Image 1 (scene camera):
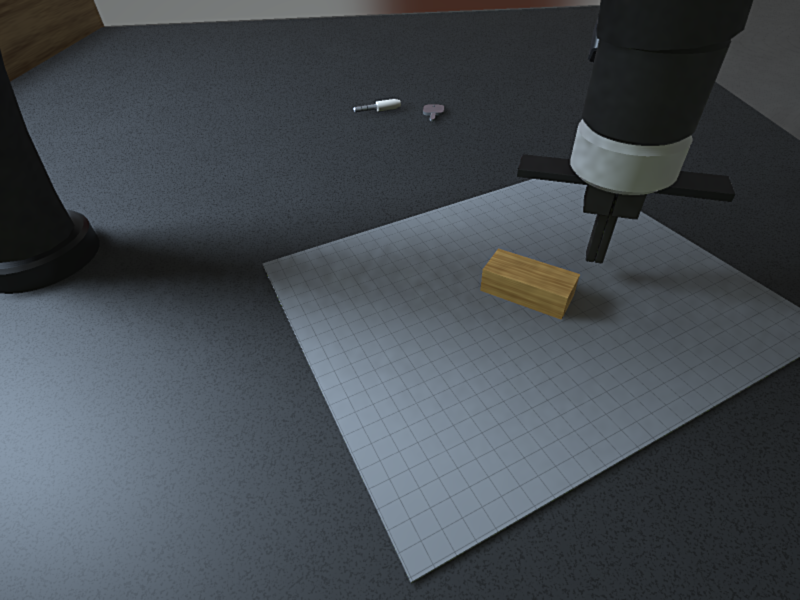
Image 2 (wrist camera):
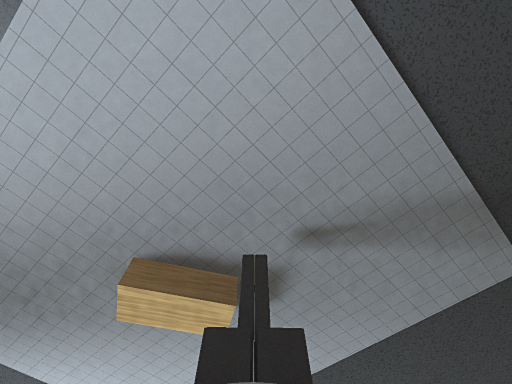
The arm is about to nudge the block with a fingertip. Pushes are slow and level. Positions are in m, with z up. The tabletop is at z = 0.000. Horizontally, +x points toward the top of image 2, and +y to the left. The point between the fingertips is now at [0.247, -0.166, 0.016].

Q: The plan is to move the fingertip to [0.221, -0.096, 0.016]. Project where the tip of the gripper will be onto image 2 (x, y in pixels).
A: [125, 299]

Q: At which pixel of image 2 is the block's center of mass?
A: [179, 298]

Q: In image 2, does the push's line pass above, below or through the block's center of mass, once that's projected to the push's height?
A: Above it

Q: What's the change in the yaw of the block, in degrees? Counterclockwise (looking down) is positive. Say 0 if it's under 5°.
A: 27

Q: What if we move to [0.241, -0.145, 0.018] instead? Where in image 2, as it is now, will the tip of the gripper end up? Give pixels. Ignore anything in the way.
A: [212, 275]

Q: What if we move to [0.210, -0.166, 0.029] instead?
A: [254, 334]
